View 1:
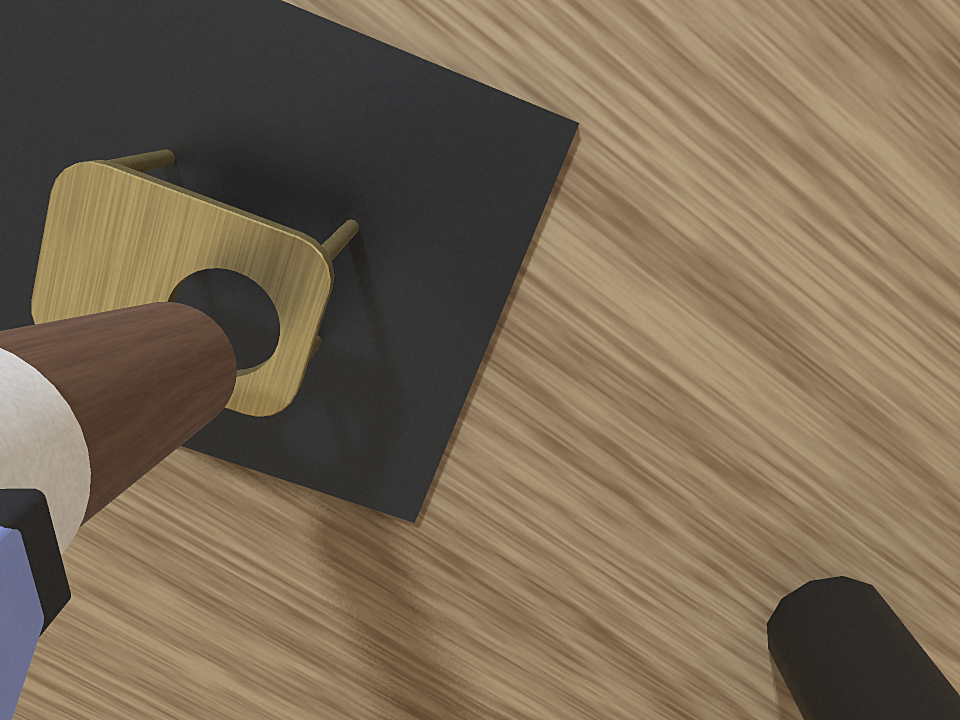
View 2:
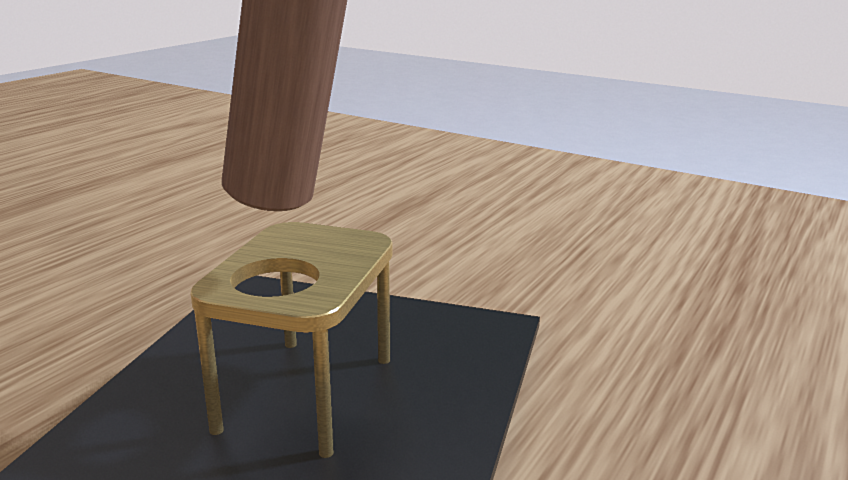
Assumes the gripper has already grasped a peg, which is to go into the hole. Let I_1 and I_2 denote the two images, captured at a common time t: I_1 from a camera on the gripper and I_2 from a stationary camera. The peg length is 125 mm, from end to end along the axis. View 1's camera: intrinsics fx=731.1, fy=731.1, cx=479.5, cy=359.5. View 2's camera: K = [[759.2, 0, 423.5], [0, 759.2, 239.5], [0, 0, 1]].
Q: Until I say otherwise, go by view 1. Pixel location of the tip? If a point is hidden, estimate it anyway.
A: (171, 367)

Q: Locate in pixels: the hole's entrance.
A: (222, 324)

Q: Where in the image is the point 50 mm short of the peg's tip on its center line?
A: (69, 414)

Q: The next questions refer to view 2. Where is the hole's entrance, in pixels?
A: (275, 276)

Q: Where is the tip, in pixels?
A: (267, 192)

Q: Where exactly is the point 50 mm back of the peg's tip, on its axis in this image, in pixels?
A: (288, 47)

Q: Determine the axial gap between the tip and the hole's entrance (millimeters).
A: 30.3 mm

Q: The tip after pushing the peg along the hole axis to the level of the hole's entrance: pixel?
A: (273, 274)

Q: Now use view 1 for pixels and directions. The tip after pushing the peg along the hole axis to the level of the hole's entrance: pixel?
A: (216, 327)

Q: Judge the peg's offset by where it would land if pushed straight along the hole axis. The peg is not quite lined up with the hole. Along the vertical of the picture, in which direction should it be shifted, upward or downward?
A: Upward

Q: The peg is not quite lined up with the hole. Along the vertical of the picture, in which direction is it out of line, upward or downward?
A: Downward

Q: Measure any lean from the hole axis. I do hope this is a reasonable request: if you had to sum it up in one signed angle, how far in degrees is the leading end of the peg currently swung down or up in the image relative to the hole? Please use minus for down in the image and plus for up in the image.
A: -12°

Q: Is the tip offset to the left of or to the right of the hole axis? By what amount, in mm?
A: left, 1.9 mm

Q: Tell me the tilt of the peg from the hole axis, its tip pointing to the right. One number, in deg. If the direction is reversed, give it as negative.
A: -5

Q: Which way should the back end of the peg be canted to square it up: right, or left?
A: It should be canted left.

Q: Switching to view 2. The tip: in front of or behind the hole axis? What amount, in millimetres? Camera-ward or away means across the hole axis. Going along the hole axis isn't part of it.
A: behind, 2.0 mm

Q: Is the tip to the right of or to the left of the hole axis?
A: left

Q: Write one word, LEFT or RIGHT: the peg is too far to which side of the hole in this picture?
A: LEFT
